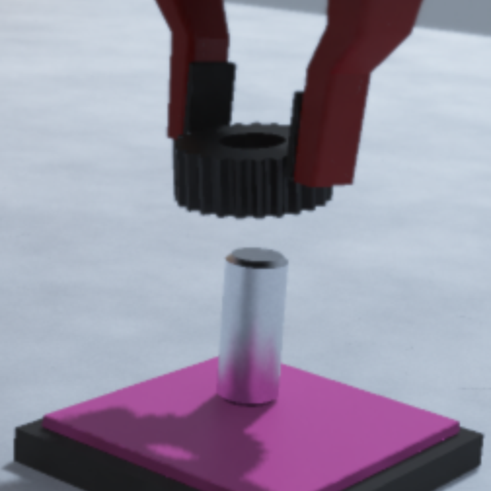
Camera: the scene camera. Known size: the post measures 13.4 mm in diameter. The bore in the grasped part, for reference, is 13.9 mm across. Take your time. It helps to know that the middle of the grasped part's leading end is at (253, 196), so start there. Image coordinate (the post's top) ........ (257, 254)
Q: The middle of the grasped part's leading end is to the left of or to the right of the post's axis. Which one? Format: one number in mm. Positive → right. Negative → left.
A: -1.6
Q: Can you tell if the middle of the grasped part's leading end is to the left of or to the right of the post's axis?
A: left
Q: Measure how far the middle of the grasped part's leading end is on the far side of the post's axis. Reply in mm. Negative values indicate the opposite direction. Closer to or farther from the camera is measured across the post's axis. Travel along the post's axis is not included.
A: -1.2
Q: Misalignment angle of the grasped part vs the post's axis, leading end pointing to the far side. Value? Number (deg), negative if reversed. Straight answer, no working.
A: 3
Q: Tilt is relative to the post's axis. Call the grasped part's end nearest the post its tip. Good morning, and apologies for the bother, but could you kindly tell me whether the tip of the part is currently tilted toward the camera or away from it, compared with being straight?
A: Away
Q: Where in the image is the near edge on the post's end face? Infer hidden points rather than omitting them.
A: (257, 261)
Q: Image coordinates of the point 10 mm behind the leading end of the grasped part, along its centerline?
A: (252, 150)
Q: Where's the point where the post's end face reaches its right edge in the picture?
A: (283, 256)
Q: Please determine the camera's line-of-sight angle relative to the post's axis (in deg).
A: 75°
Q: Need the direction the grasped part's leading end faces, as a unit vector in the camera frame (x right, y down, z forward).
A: [0.01, 0.96, 0.27]
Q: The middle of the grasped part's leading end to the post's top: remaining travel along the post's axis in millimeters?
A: 12.7 mm
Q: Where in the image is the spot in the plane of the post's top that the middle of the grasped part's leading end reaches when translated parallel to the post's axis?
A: (249, 255)
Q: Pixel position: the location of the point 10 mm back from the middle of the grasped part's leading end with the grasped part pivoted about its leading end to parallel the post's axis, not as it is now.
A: (257, 149)
